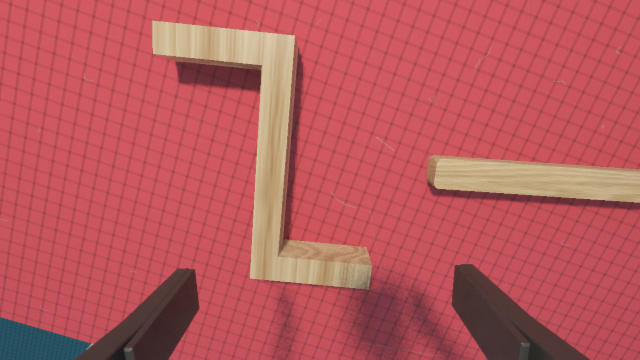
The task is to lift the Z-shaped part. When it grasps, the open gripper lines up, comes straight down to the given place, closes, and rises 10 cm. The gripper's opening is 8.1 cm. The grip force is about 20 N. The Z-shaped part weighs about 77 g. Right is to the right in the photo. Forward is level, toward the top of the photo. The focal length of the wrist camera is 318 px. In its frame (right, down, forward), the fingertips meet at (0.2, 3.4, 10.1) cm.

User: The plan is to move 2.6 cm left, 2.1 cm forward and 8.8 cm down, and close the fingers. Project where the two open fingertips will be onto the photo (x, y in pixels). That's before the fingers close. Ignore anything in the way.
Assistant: (207, 170) and (348, 168)

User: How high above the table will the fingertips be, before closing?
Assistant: 3.6 cm

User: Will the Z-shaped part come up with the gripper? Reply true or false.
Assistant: false

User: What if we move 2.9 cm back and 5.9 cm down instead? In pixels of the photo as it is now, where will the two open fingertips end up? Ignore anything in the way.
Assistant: (245, 276) and (401, 274)

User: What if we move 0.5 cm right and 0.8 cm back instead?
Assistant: (214, 310) and (465, 306)
